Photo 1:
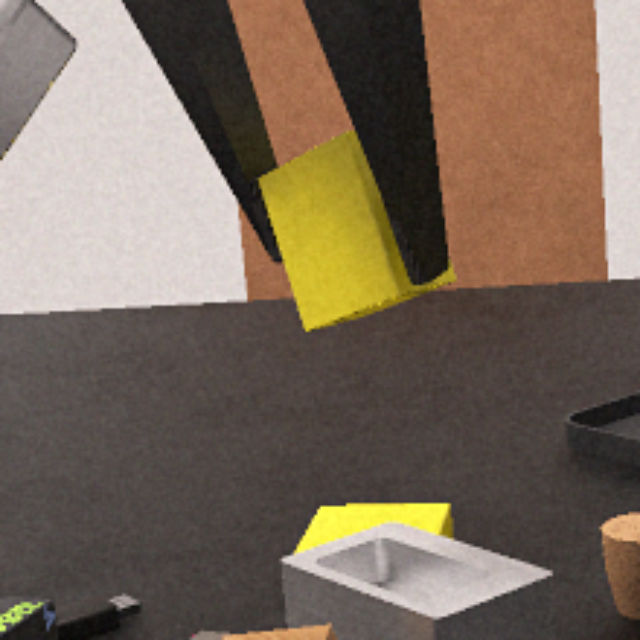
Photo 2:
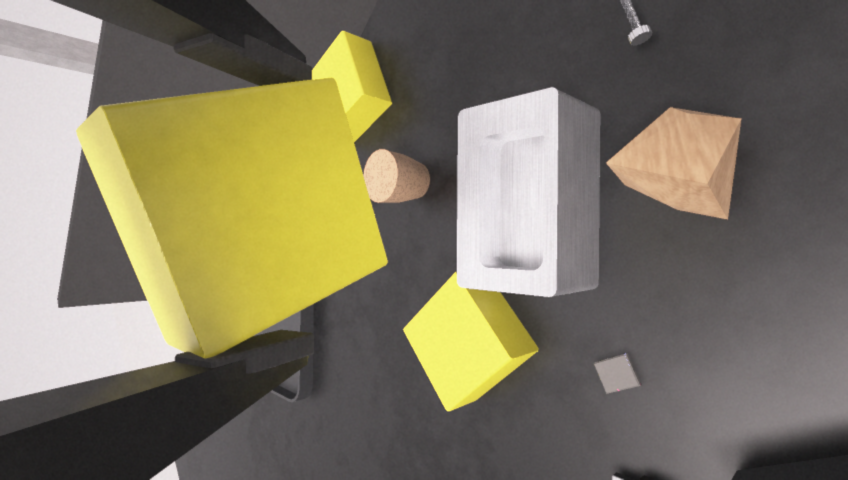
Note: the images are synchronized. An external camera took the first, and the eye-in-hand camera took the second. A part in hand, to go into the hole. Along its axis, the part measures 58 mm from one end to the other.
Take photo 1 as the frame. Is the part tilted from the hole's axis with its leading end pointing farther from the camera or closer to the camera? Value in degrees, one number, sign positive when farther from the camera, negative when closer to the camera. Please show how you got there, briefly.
If it were straight, the part would be seen about 78° from end-on
It's seen about 93° from end-on
Its tail end leans 93 - 78 = 15° farther from the camera, so its leading end points closer to the camera
So: -15
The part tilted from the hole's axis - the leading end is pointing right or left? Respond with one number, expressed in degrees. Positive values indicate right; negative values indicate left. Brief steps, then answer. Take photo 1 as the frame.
Leading end at (379, 306)
50 mm back along its center line: (337, 171)
If it were straight, that would be at (368, 165)
The difference has a component of 31.9 px left
At about 2.87 px/mm, that's 31.9 / 2.87 = 11.1 mm
Its tail end leans asin(11.1 / 50) = 13° that way, so its leading end points right
So: 13
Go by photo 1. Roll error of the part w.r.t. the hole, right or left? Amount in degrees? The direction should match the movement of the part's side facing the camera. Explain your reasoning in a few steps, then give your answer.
Across its leading end, its midline runs from (348, 315) to (409, 298)
Matched to the hole, that would run from (348, 315) to (410, 298)
So it's rolled about 1° right
So: 1 degree right
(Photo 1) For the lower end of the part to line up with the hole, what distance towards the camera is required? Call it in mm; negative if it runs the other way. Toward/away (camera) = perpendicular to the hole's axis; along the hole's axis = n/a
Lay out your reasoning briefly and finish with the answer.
Photo 1: leading end at (379, 306), hole at (401, 567)
Photo 2: leading end at (335, 180), hole at (509, 200)
Let g be the gap along the axis, d the offset away from photo 1's camera, and s the offset to the right in photo 1
s ≈ -0.2 mm
In photo 1 it looks 91.6 mm out along the axis: 0.94 g + 0.35 d = 91.6
In photo 2 it looks -0.3 mm across the axis (down is positive): 0.87 d - 0.5 s = -0.3
Solving: g = 97.6 mm, d = -0.5 mm
So: -0.5
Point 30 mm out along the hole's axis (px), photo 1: (394, 489)
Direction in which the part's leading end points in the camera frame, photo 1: [0.30, 0.95, 0.00]
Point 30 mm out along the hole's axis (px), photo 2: (469, 195)
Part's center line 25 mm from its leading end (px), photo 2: (265, 202)
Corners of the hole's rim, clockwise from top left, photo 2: (479, 137), (544, 125), (543, 271), (478, 267)
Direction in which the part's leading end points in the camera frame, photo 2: [0.65, -0.34, 0.68]
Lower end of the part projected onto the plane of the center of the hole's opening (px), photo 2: (510, 199)
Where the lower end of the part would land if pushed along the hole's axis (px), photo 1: (400, 568)
